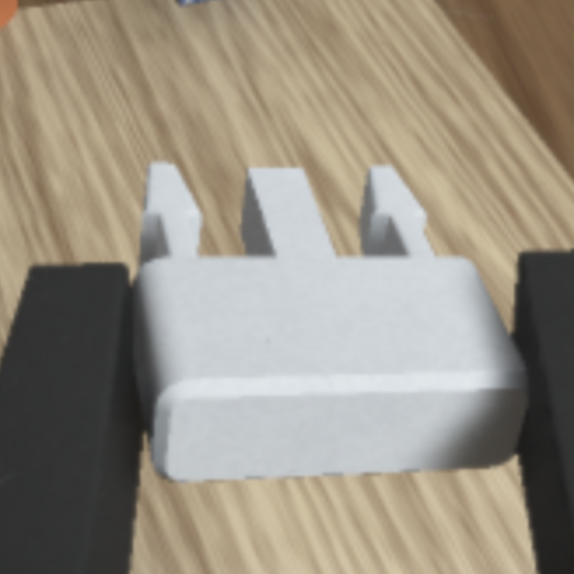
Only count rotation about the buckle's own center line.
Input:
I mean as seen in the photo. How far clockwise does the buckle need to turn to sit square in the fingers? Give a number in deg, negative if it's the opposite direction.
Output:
-9
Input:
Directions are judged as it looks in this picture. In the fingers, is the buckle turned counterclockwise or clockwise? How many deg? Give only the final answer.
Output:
9° clockwise
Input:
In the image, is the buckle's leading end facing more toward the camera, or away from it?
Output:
Away
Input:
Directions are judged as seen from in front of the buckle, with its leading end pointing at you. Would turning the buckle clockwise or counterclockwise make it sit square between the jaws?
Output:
Clockwise
